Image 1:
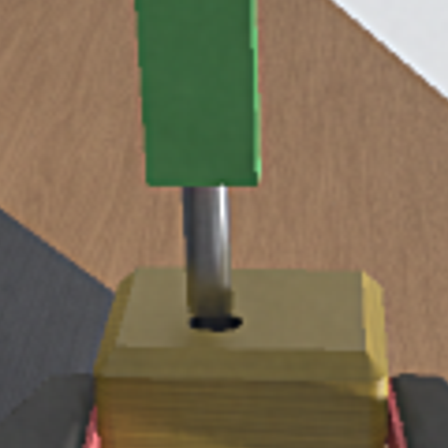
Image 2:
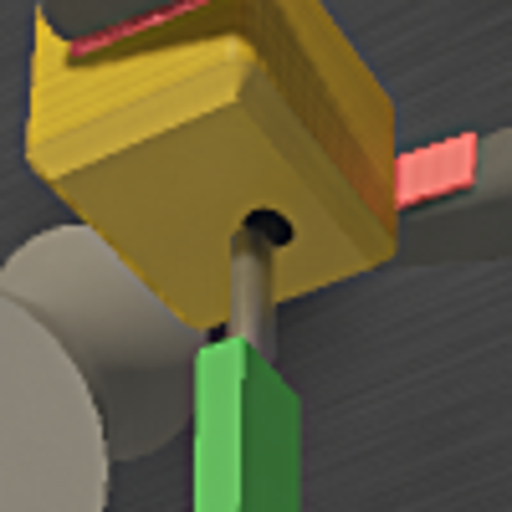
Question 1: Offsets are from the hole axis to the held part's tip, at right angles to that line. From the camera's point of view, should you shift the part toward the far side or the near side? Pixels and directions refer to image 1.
The near side
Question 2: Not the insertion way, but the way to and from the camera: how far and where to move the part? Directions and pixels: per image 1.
2 mm closer to the camera
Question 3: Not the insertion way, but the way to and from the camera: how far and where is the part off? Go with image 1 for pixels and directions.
2 mm too far from the camera
